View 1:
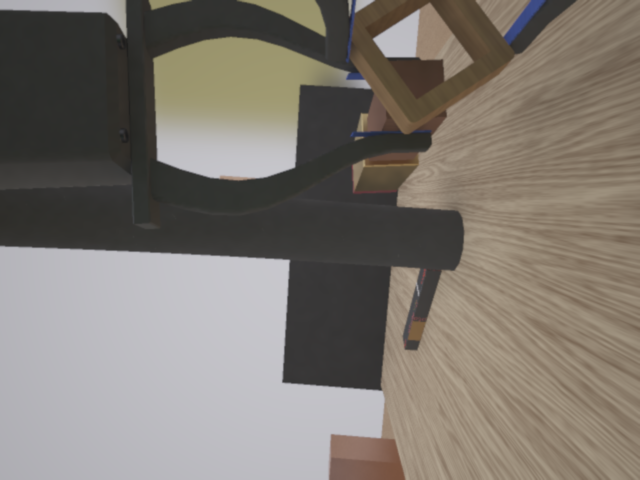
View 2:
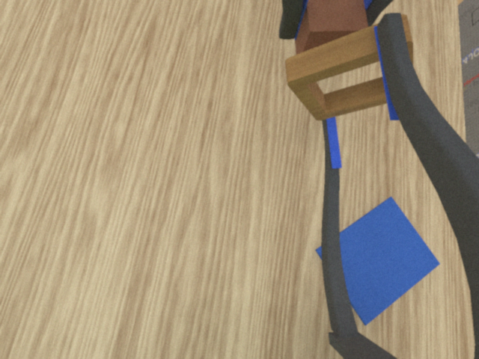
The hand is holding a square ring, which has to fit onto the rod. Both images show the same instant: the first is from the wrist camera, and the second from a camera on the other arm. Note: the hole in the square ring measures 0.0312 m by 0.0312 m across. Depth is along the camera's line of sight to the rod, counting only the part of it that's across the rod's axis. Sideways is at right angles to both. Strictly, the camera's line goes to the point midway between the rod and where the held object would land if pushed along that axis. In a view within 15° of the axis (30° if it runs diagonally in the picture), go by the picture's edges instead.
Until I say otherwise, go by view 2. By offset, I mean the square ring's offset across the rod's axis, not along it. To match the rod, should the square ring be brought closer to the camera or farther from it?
Closer
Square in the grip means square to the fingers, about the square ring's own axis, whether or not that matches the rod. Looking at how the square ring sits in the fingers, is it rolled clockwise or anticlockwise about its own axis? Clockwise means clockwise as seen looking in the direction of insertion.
anticlockwise
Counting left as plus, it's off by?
-7 mm
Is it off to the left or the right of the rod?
right
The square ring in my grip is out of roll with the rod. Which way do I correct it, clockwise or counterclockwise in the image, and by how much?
Clockwise, by 32°.
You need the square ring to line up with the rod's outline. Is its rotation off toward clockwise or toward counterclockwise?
It's off toward counterclockwise.
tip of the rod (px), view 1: (415, 88)
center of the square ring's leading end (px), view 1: (419, 57)
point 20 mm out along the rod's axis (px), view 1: (429, 60)
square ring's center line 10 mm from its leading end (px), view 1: (427, 40)
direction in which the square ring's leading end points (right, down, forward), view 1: [0.01, 0.09, 1.00]
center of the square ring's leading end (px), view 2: (350, 67)
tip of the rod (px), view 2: (329, 50)
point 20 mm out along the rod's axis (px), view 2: (335, 91)
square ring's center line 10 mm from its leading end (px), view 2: (353, 88)
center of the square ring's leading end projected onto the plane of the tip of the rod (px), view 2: (347, 50)
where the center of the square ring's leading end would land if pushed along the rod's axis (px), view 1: (414, 69)
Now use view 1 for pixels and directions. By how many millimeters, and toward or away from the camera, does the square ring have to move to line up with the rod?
7 mm toward the camera.
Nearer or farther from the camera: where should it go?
nearer
